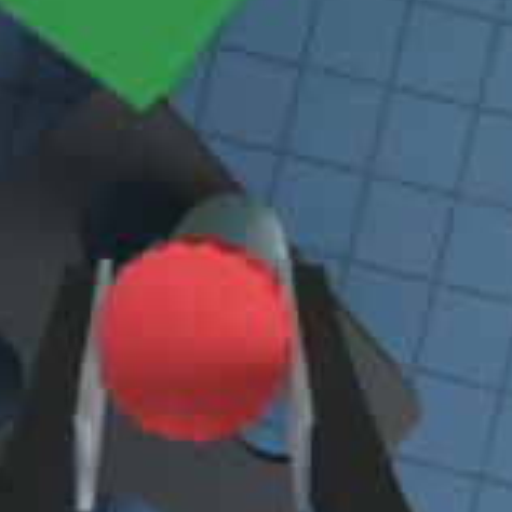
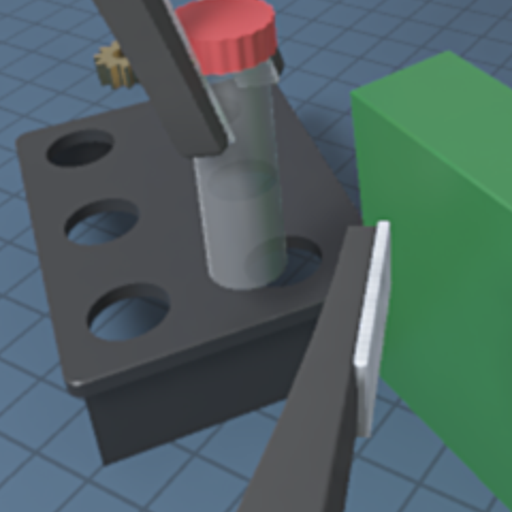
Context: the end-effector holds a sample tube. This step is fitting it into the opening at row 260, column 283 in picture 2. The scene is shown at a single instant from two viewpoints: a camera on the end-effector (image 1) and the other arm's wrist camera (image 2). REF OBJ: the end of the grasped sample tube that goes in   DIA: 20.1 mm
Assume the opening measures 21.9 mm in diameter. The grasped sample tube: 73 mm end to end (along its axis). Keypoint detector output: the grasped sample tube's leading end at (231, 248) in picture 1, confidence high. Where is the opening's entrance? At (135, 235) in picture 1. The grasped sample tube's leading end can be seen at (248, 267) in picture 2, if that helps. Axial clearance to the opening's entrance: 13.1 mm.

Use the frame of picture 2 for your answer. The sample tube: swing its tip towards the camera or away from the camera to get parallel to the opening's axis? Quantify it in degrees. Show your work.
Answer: If it were straight, the sample tube would be seen about 51° from end-on
It's seen about 53° from end-on
Its tail end leans 53 - 51 = 2° away from the camera, so its tip points towards the camera
Final answer: Away, 2°
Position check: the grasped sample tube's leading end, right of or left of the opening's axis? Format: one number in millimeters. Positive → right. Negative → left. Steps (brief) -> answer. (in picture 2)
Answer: Tip at (248, 267), opening at (283, 260)
Gap along the axis ≈ 13.1 mm
Pushed straight in, it lands at (255, 305)
Its miss has a component of 35.0 px left
Scale that way ≈ 3.73 px/mm
Offset = 35.0 / 3.73 = 9.4 mm
Final answer: -9.4
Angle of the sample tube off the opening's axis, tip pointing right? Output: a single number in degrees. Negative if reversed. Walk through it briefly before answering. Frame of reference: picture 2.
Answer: Tip at (248, 267)
50 mm back along its center line: (229, 101)
If it were straight, that would be at (221, 106)
The difference has a component of 8.9 px right
At about 4.24 px/mm, that's 8.9 / 4.24 = 2.1 mm
Its tail end leans asin(2.1 / 50) = 2° that way, so its tip points left
Final answer: -2
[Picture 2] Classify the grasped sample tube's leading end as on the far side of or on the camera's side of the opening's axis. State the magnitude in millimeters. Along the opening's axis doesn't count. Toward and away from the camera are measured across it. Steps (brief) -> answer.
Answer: Tip at (248, 267), opening at (283, 260)
Gap along the axis ≈ 13.1 mm
Pushed straight in, it lands at (255, 305)
Its miss has a component of 38.4 px towards the camera
Scale that way ≈ 2.4 px/mm
Offset = 38.4 / 2.4 = 16.0 mm
Final answer: Camera's side, 16.0 mm
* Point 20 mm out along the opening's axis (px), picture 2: (274, 203)
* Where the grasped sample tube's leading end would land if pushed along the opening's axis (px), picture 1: (232, 236)
